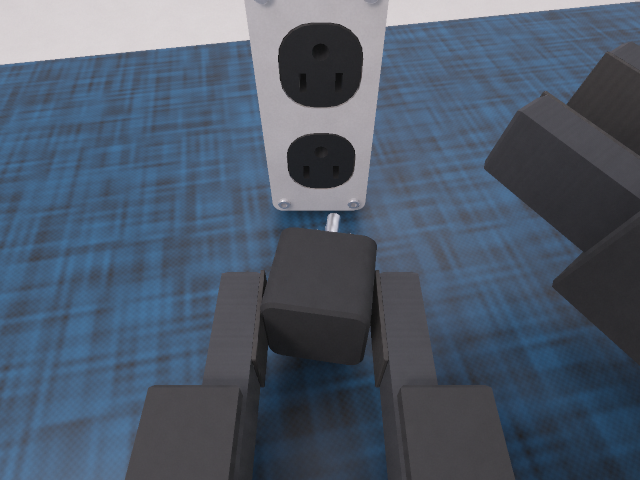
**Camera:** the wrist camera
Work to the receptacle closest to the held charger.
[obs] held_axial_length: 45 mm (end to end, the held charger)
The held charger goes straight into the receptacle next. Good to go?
Not yet. Swing the held charger's rear end 9° right, pivoting on its leading end. Move the held charger 4.7 mm left and 0.7 mm closer to the camera. Then guide it straight in.
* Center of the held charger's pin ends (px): (333, 227)
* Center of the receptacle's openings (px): (321, 163)
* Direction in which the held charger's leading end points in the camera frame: [0.15, -0.76, 0.63]
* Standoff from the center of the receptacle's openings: 34.8 mm
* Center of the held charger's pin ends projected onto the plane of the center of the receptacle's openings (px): (332, 164)
